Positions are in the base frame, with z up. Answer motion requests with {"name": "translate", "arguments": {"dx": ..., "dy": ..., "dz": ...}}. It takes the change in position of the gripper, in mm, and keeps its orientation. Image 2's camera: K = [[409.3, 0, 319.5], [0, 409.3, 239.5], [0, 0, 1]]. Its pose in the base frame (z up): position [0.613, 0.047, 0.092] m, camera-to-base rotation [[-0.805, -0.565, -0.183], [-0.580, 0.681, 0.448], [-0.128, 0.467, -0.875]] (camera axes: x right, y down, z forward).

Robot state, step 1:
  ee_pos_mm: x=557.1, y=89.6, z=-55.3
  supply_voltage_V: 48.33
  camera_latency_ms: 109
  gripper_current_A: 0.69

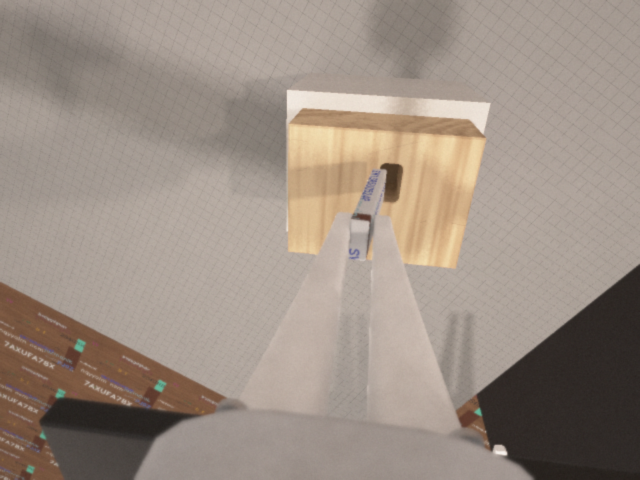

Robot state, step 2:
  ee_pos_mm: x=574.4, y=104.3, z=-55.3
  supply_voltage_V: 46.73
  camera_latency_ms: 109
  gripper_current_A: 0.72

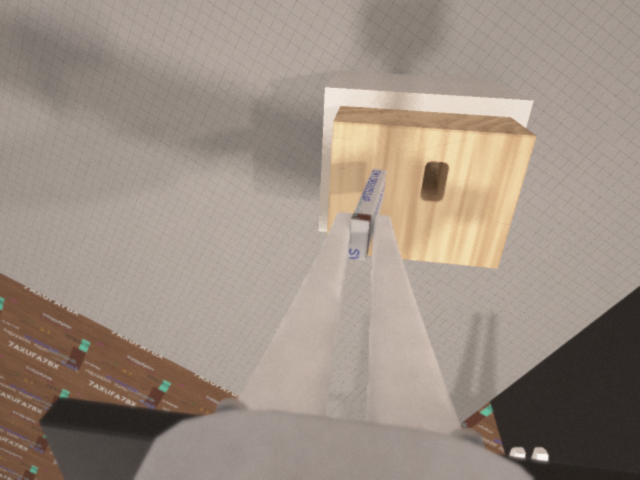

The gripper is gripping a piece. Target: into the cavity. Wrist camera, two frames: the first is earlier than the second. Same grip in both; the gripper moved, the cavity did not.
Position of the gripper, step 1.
x=557.1, y=89.6, z=-55.3
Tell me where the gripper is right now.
x=574.4, y=104.3, z=-55.3
